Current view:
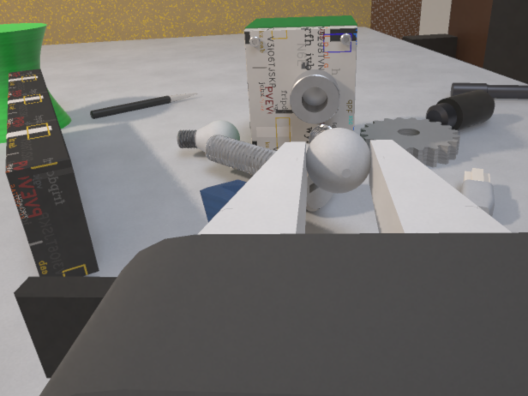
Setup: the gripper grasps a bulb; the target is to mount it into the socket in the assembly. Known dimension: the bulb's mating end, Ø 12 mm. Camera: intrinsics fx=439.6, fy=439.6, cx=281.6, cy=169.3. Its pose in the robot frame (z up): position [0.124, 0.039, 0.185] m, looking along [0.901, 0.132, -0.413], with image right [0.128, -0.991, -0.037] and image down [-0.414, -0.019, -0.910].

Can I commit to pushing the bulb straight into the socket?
Not yet. Tilt the bulb's tail end 12 degrees left, pivoting on its leading end. Shift the bulb 3.7 mm left and 3.8 mm toward the camera. Then slide it straight in.

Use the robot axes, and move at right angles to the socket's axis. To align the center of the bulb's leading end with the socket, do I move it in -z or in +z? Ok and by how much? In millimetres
+z, 3.9 mm

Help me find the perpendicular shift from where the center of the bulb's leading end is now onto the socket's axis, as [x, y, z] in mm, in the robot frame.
[-0.2, 3.6, 3.9]

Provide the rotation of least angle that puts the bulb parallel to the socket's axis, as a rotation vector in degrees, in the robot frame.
[0, -1, -12]

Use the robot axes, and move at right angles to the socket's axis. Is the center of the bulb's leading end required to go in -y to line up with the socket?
No

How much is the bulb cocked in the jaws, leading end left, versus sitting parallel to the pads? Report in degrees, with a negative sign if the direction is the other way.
12

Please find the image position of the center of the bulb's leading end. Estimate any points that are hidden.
(322, 137)

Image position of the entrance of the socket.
(314, 100)

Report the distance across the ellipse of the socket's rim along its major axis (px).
26 px

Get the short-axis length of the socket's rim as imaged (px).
25 px

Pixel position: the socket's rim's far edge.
(314, 112)

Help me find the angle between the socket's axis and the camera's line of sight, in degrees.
16 degrees

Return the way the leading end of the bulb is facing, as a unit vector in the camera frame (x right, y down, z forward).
[-0.13, -0.38, 0.92]

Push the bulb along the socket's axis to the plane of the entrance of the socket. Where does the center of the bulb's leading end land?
(321, 107)
